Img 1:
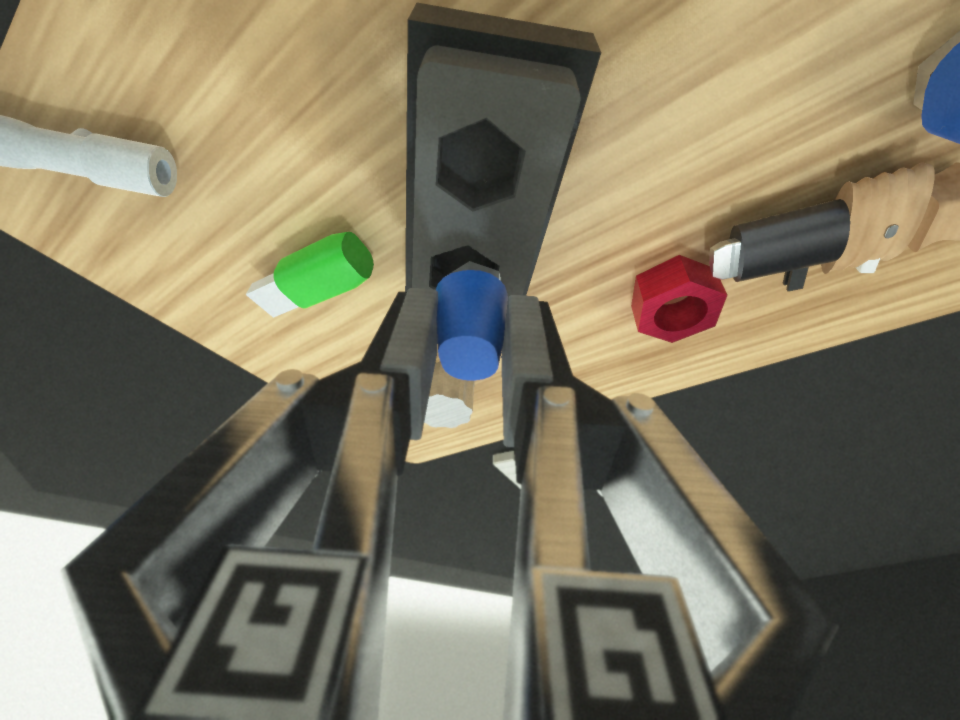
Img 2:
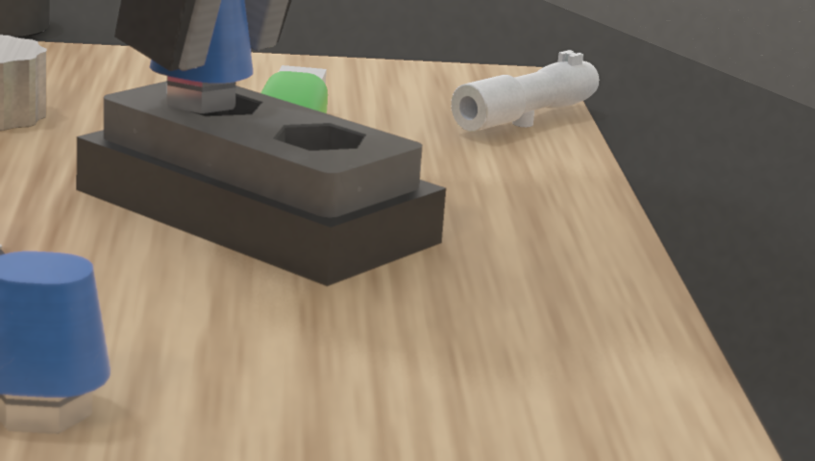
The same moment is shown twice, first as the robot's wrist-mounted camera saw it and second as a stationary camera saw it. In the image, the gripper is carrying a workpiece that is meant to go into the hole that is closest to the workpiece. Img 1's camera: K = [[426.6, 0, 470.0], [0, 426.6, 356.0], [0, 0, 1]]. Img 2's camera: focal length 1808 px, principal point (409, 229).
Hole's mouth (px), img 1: (463, 276)
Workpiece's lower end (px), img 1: (474, 284)
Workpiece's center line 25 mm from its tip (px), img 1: (469, 349)
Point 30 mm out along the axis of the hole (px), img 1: (455, 356)
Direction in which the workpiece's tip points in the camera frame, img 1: [0.06, -0.77, 0.63]
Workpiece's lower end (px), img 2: (200, 102)
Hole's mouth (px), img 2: (217, 103)
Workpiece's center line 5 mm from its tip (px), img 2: (201, 82)
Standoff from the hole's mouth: 0.3 mm
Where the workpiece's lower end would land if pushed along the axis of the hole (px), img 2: (200, 104)
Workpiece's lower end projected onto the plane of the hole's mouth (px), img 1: (474, 284)
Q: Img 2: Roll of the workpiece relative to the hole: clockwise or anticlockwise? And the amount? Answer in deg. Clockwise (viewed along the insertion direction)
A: Anticlockwise, 16 degrees
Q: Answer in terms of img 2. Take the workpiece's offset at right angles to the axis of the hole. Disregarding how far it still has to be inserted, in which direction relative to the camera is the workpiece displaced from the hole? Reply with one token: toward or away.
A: toward
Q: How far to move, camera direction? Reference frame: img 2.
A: 1.0 mm away from the camera.
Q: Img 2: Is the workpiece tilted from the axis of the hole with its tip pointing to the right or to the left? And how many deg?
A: 0 degrees
